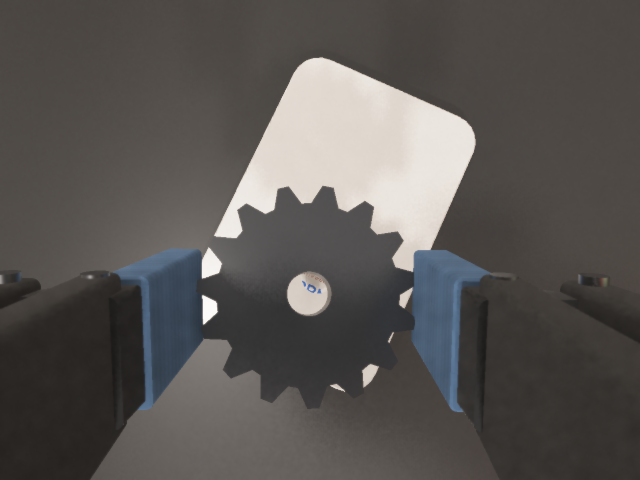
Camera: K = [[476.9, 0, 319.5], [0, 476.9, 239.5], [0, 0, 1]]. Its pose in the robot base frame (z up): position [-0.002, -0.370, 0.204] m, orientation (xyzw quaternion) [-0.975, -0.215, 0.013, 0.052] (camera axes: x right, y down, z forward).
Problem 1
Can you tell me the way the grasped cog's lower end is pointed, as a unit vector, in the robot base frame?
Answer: [-0.07, -0.04, -1.00]

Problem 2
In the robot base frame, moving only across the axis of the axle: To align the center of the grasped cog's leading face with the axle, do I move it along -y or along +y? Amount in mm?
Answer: +y, 6.1 mm

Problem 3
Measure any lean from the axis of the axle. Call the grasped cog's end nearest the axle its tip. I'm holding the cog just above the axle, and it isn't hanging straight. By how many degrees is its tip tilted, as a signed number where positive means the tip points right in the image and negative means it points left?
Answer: -5°
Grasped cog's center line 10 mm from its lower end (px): [309, 293]

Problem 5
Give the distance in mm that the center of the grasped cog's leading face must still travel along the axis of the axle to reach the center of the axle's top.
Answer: Unclear from nearly end-on: about 24 to 41 mm. A side view would settle it.
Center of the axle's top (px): [317, 277]
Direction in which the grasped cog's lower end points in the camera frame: [-0.08, 0.11, 0.99]

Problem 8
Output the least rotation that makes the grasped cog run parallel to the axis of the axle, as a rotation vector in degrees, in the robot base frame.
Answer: [2, -4, 0]
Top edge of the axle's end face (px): [317, 264]
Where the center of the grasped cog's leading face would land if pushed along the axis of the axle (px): [309, 293]

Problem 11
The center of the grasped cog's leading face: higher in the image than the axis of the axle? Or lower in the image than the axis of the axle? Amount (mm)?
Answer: Lower, 5.4 mm

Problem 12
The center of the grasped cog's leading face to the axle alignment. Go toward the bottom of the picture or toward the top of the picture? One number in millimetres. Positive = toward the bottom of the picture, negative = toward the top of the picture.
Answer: -5.4
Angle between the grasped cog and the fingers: 14°
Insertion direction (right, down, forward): [0.00, 0.11, 0.99]

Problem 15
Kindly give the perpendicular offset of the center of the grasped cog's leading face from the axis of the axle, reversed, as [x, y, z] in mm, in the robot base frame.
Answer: [0.1, 6.1, 0.0]
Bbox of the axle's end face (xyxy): [305, 264, 330, 289]
